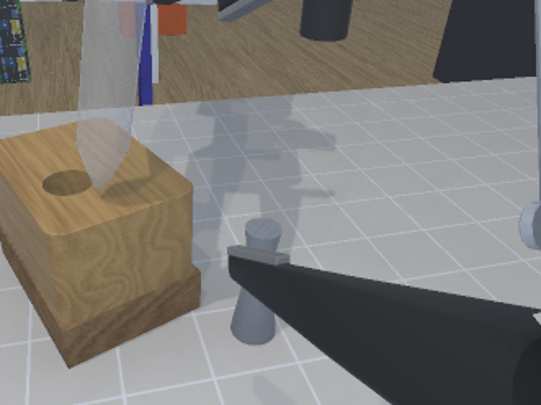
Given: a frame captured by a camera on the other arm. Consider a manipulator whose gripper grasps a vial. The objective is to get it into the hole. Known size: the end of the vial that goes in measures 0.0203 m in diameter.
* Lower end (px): [99, 184]
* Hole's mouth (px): [68, 182]
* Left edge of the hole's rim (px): [42, 185]
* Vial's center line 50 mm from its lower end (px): [109, 67]
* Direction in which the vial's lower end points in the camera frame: [-0.17, 0.84, 0.52]
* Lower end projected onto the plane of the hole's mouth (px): [100, 198]
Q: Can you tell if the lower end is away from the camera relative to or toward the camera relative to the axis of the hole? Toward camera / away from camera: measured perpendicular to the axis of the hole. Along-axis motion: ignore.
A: Toward
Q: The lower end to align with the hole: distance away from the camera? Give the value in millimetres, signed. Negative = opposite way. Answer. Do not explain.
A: +16.1
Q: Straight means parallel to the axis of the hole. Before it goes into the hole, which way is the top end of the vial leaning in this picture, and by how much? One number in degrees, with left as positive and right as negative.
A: -9°
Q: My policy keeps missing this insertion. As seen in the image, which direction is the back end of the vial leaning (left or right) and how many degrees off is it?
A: Right, 9 degrees
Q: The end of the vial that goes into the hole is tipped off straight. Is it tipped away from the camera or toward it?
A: away
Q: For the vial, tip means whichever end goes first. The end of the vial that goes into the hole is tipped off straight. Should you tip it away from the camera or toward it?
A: toward
